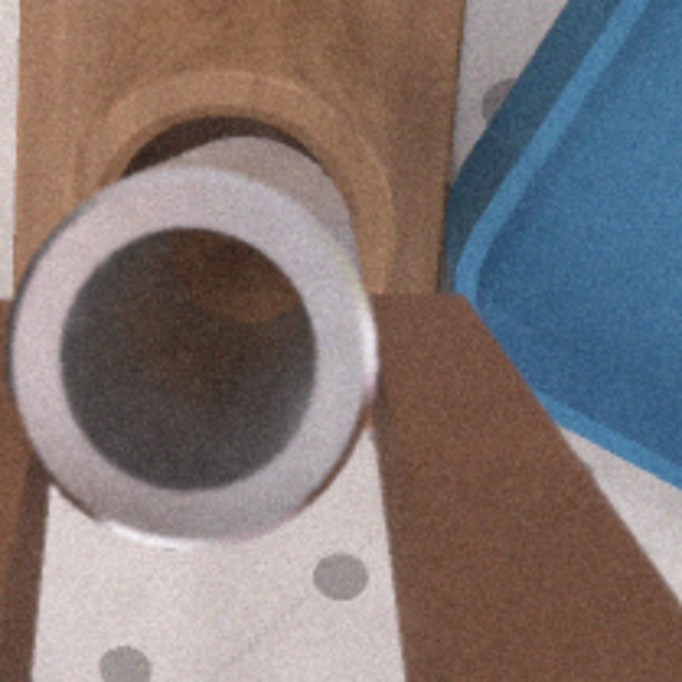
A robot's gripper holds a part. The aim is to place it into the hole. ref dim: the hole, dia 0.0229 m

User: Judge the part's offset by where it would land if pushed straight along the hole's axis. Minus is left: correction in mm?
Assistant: -2 mm
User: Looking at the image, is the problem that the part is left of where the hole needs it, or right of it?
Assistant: It's right of it.
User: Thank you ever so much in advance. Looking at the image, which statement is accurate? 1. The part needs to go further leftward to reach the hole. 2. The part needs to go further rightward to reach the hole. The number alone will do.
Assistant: 1
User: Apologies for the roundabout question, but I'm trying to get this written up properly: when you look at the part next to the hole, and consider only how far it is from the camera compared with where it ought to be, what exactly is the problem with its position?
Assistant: It's too close to the camera
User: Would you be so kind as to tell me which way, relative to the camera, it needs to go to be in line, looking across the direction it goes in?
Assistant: Away from the camera
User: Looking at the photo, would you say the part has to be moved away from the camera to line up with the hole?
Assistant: Yes
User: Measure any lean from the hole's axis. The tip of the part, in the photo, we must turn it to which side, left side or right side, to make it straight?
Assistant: left
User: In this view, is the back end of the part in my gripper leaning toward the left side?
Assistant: Yes
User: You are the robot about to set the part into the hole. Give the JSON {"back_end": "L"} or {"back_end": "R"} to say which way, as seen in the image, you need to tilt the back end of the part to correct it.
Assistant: {"back_end": "R"}
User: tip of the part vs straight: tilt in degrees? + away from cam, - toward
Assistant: +21°
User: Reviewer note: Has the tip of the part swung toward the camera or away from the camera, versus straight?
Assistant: The tip has swung 21° away from the camera.
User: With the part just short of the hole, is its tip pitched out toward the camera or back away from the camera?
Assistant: Back away from the camera
